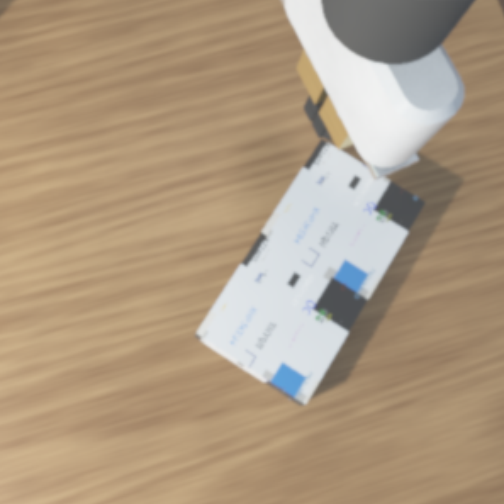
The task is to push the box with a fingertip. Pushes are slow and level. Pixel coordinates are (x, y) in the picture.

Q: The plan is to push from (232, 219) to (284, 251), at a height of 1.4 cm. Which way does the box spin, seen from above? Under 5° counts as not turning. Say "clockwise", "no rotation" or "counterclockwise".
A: no rotation
